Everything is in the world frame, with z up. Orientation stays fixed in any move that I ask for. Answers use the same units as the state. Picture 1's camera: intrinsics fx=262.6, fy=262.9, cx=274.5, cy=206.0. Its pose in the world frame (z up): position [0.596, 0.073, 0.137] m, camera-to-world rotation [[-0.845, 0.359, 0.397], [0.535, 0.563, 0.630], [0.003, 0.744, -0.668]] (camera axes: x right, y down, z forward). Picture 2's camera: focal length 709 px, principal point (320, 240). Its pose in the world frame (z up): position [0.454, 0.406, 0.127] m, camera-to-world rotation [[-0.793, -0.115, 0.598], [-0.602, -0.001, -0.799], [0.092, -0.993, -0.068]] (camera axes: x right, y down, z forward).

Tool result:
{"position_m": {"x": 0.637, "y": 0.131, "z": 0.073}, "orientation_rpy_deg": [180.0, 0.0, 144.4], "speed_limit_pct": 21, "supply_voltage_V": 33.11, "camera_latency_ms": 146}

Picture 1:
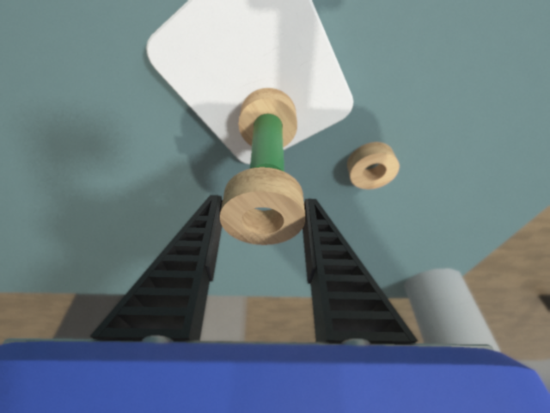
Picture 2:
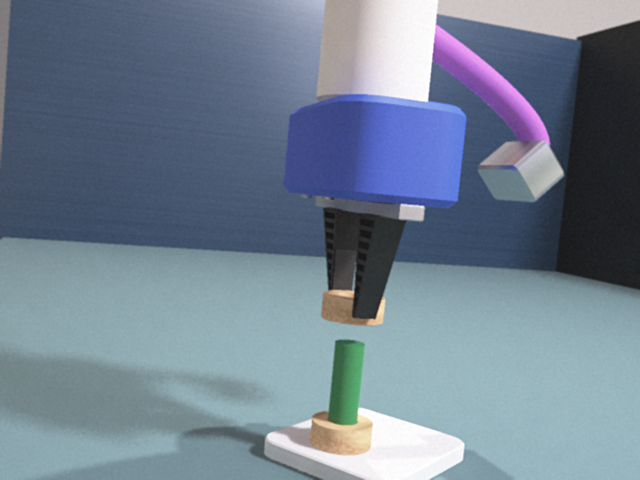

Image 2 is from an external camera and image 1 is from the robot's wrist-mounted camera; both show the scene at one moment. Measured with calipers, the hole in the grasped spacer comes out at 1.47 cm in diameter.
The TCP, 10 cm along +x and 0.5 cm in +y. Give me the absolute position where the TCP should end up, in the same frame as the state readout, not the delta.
{"x": 0.737, "y": 0.136, "z": 0.073}
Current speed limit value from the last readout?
21%
